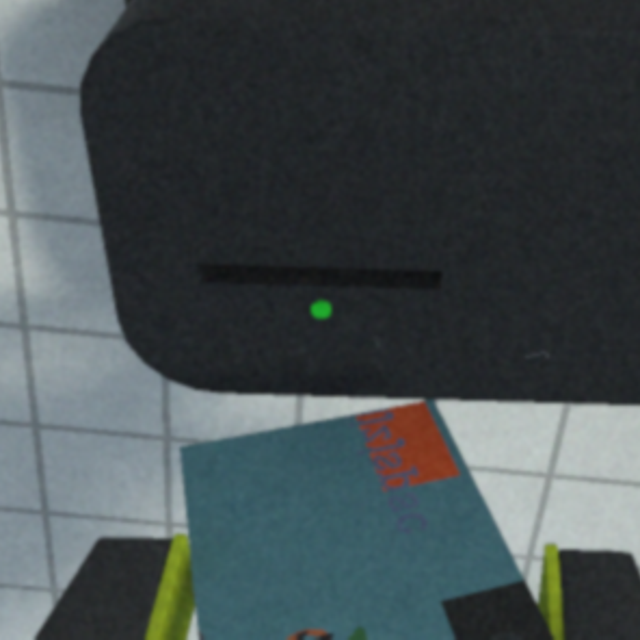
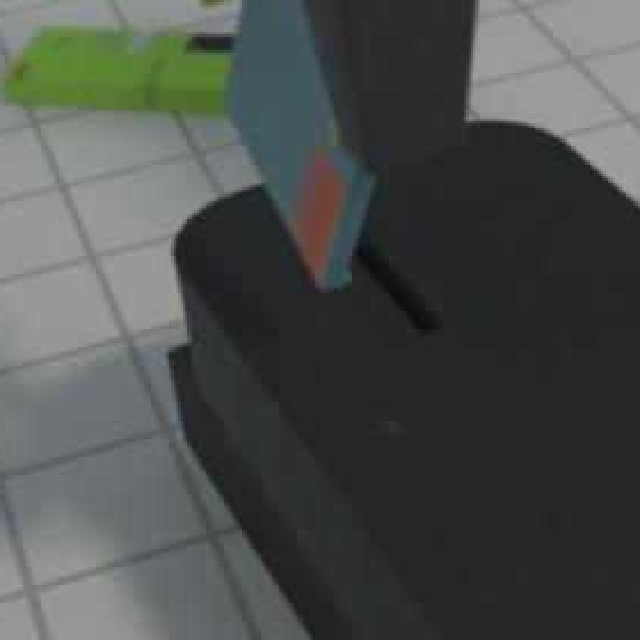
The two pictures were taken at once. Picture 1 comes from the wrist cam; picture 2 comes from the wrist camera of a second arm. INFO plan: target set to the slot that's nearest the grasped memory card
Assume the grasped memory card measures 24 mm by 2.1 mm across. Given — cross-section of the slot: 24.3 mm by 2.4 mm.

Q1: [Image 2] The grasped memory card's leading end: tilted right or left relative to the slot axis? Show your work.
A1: Leading end at (279, 194)
10 mm back along its center line: (300, 111)
If it were straight, that would be at (265, 95)
The difference has a component of 32.8 px right
At about 11.48 px/mm, that's 32.8 / 11.48 = 2.9 mm
Its tail end leans asin(2.9 / 10) = 17° that way, so its leading end points left
Answer: Left
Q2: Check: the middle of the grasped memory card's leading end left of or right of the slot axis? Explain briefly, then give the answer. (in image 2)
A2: Leading end at (279, 194), slot at (378, 267)
Gap along the axis ≈ 11.6 mm
Pushed straight in, it lands at (295, 297)
Its miss has a component of 86.4 px left
Scale that way ≈ 10.34 px/mm
Offset = 86.4 / 10.34 = 8.4 mm
Answer: Left
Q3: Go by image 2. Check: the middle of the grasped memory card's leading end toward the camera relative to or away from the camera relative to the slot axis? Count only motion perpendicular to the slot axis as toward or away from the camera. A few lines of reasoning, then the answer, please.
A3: Image 2: leading end at (279, 194), slot at (378, 267)
Image 1: leading end at (311, 430), slot at (319, 276)
Let g be the gap along the axis, d the offset away from image 2's camera, and s the offset to the right in image 2
s ≈ -8.4 mm
In image 2 it looks 7.5 mm out along the axis: 0.83 g + 0.56 d + 0.02 s = 7.5
In image 1 it looks 2.1 mm across the axis (right is positive): -0.99 d + 0.15 s = 2.1
Solving: g = 11.5 mm, d = -3.4 mm
Answer: Toward
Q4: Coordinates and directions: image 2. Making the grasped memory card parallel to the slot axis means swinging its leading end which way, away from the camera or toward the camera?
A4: Toward
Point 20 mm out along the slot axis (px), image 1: (288, 430)
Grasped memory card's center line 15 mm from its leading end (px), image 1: (343, 538)
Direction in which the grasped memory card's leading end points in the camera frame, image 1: [-0.31, -0.31, 0.90]
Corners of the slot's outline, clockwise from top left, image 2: (317, 213), (338, 207), (445, 326), (422, 334)
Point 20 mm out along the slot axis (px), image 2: (358, 82)
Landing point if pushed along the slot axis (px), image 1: (326, 345)
